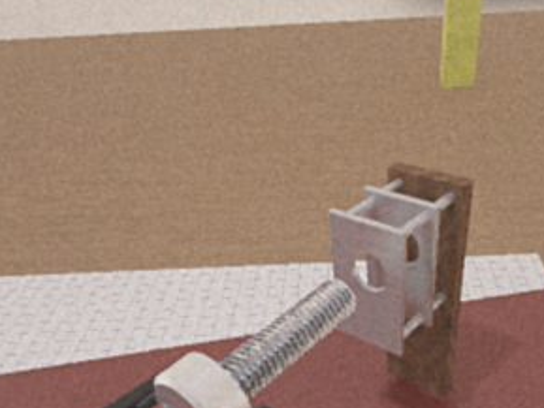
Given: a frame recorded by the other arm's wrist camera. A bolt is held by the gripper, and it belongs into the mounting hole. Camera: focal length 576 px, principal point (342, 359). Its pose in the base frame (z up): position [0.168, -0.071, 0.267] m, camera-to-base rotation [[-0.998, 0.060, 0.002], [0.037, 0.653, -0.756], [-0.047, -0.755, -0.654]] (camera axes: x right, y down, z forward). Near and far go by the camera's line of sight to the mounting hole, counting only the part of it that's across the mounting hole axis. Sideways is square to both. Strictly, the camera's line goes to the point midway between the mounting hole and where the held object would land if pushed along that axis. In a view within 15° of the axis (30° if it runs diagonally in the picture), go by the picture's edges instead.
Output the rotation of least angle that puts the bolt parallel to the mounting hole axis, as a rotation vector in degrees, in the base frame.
[2, -1, 2]

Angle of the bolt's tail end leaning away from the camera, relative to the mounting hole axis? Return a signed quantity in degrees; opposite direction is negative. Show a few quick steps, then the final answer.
Tip at (340, 296)
50 mm back along its center line: (264, 356)
If it were straight, that would be at (266, 354)
The difference has a component of 2.7 px away from the camera
At about 1.22 px/mm, that's 2.7 / 1.22 = 2.2 mm
Its tail end leans asin(2.2 / 50) = 3° that way, so its tip points toward the camera
Answer: 3

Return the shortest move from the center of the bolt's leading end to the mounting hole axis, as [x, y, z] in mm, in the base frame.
[-0.7, 0.6, 1.5]

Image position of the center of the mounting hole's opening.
(369, 272)

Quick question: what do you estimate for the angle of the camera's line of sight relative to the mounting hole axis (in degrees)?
47

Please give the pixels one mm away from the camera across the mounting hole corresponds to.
1.4

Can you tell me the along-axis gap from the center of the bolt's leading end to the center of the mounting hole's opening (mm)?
21.9

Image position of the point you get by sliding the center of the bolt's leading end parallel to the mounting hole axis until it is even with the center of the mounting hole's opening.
(367, 274)
